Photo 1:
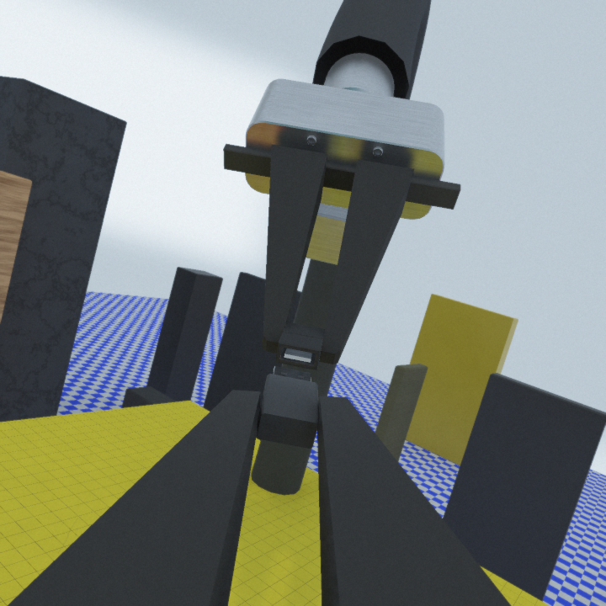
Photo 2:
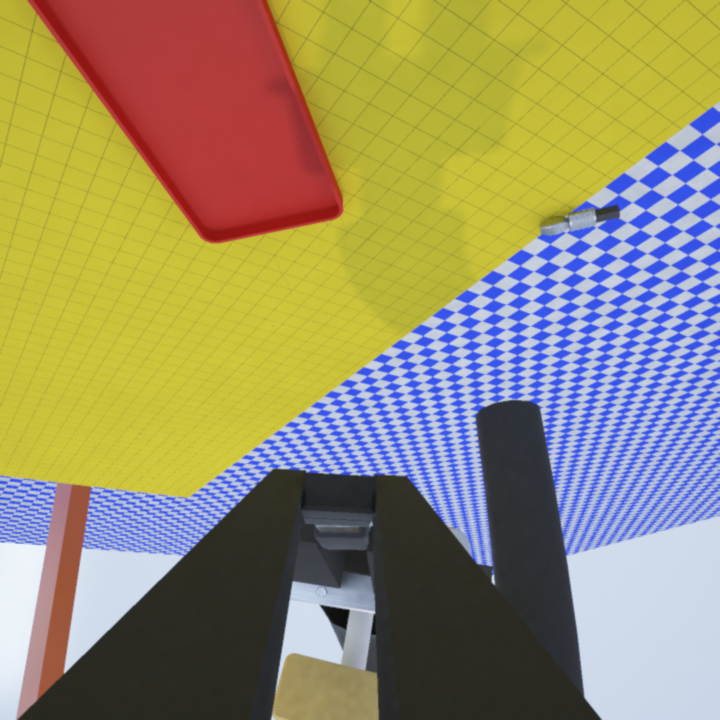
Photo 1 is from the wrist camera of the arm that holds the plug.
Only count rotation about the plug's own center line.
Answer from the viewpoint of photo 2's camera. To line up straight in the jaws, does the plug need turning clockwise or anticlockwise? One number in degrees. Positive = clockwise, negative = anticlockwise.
7
